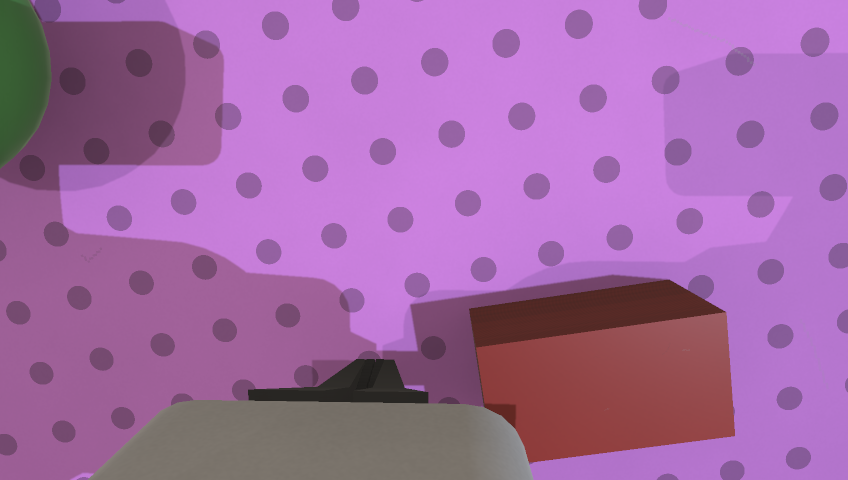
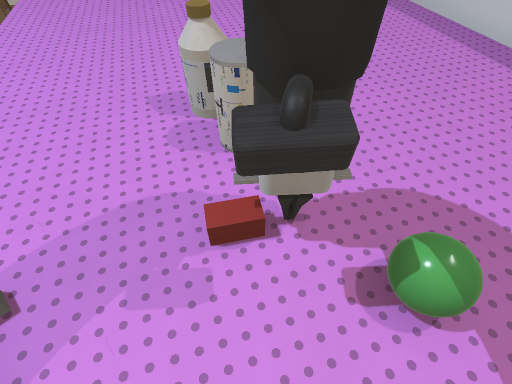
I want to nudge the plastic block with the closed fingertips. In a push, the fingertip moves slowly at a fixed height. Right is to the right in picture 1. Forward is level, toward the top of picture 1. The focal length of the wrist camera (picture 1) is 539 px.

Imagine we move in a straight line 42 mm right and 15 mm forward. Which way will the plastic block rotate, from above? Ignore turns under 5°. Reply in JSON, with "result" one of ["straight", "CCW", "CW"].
{"result": "CW"}

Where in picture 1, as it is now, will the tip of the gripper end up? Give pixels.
(532, 338)

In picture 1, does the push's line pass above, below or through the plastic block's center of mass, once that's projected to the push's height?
Above it

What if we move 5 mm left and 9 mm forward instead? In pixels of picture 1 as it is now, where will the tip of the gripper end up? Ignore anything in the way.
(358, 357)

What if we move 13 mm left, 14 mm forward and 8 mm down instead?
(332, 329)
